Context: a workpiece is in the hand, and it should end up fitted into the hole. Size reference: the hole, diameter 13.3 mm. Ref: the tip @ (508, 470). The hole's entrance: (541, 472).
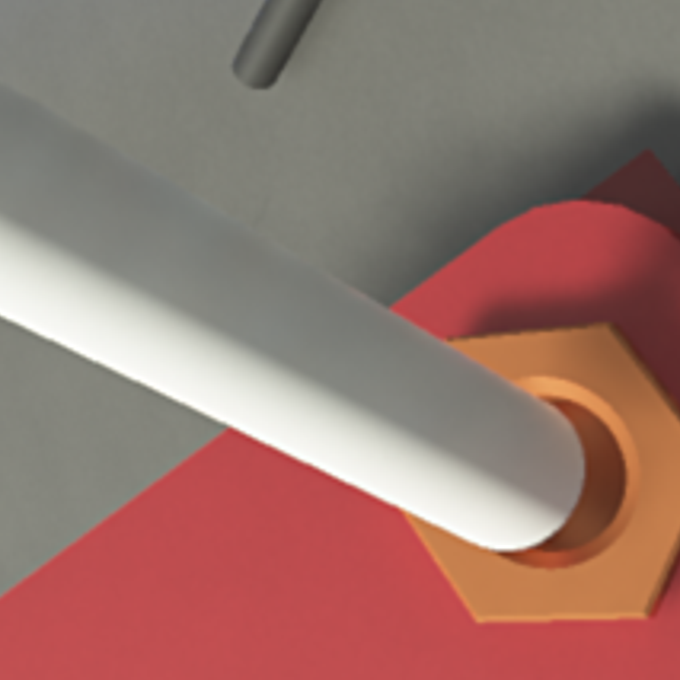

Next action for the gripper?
Swing the workpiece's tail end 12° toward the bottom of the picture and 10° nearer to the camera, pivoting on its tip. Then slide it straight in.
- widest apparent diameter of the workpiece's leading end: 156 px
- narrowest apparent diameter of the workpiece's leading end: 145 px
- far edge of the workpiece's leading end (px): (436, 467)
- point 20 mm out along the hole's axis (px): (467, 466)
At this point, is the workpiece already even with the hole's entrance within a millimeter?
no
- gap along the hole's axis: 9.4 mm
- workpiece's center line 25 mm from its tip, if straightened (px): (403, 462)
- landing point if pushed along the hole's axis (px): (541, 473)
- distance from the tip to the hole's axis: 0.1 mm
